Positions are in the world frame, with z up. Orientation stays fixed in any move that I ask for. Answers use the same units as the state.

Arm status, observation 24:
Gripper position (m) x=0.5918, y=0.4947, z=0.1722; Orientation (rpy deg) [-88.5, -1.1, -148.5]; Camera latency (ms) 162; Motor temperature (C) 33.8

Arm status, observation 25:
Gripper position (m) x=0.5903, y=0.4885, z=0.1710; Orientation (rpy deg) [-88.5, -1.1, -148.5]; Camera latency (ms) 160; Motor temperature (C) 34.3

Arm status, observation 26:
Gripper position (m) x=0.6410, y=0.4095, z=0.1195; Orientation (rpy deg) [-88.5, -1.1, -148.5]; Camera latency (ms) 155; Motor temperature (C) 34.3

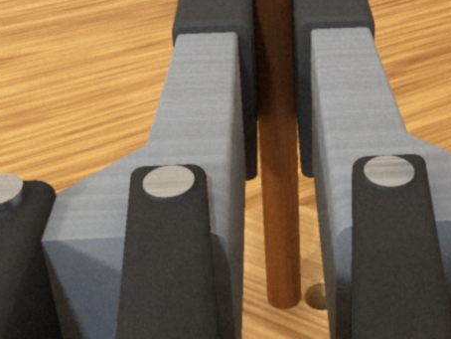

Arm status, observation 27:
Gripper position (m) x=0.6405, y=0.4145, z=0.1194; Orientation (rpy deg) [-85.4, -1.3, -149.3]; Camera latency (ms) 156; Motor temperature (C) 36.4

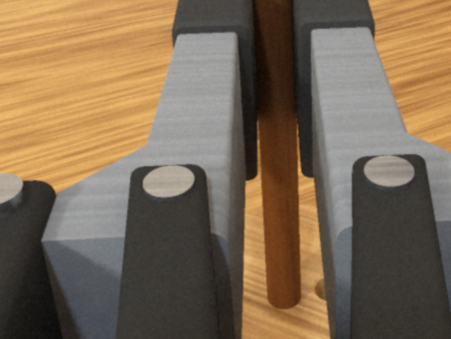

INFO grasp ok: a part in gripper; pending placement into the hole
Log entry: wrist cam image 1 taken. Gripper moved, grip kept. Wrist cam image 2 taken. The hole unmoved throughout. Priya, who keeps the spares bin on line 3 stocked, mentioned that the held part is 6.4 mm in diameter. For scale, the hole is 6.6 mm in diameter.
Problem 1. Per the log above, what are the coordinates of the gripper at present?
x=0.6405, y=0.4145, z=0.1194
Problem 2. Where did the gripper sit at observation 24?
x=0.5918, y=0.4947, z=0.1722
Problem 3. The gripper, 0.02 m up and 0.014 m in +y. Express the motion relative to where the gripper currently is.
x=0.0000, y=0.0140, z=0.0200
